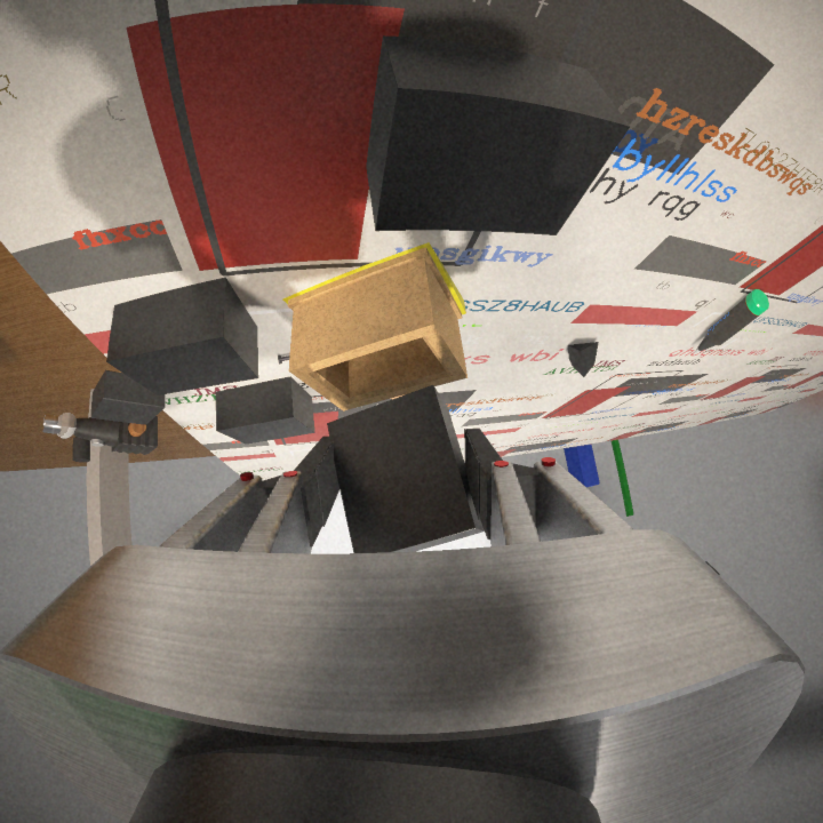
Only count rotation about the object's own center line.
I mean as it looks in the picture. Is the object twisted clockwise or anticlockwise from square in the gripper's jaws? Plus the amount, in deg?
anticlockwise, 14.4°
